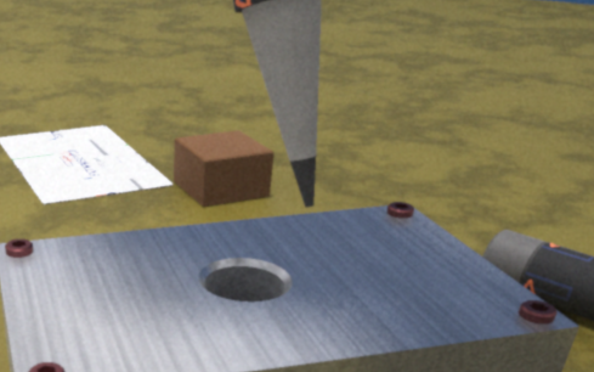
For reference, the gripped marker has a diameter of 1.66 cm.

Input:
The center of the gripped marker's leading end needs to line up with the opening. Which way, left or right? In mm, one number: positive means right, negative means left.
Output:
-11.5
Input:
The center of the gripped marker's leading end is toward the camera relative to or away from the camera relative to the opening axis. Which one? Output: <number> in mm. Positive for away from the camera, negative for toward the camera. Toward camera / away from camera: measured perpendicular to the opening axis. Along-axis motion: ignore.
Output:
-6.8
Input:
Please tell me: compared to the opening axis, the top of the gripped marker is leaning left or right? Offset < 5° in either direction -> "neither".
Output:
Left
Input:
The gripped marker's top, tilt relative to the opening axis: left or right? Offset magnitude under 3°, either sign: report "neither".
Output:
Left
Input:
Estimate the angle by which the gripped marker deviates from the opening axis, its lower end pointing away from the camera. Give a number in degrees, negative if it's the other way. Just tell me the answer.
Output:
-13
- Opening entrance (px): x=244, y=278
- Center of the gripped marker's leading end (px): x=309, y=206
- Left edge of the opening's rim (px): x=204, y=275
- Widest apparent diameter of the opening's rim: 81 px
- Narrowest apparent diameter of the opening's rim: 37 px
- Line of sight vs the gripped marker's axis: 81°
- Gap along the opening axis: 20.6 mm
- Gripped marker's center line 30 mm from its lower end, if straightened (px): x=331, y=41
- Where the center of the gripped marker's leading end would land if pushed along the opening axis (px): x=297, y=298
